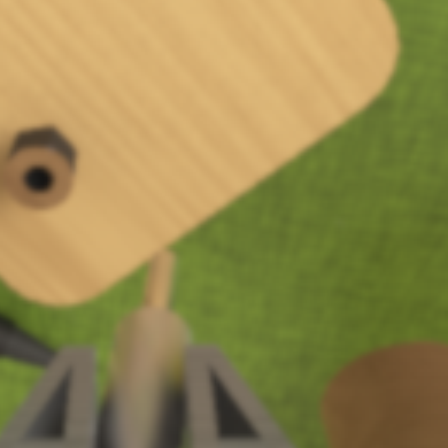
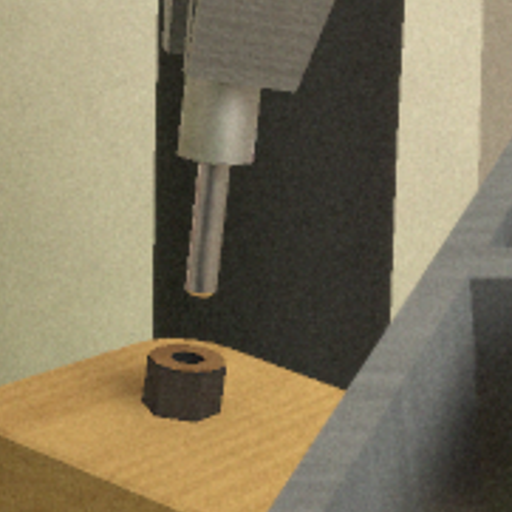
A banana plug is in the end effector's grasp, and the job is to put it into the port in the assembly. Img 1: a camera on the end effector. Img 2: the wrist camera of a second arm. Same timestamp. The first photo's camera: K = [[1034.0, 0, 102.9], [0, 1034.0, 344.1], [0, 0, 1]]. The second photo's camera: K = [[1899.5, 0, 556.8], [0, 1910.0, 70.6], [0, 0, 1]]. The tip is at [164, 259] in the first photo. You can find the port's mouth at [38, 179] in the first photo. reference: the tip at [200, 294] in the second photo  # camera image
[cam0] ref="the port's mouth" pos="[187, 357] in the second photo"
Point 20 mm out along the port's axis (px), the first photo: [27, 251]
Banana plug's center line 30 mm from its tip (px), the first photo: [144, 400]
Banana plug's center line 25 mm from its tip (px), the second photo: [221, 103]
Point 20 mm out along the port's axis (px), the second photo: [206, 222]
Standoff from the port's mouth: 15.8 mm
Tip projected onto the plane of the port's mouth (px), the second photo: [184, 408]
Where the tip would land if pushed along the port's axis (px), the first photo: [162, 202]
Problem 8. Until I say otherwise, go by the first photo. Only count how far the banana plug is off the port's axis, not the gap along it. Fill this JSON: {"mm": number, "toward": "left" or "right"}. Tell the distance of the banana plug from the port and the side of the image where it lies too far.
{"mm": 18.8, "toward": "right"}
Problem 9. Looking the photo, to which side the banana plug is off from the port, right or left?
Right
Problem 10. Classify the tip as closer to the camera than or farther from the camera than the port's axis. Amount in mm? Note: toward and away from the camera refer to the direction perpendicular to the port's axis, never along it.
Farther, 2.8 mm
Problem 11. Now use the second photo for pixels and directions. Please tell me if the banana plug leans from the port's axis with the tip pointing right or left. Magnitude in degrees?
Right, 1.7°
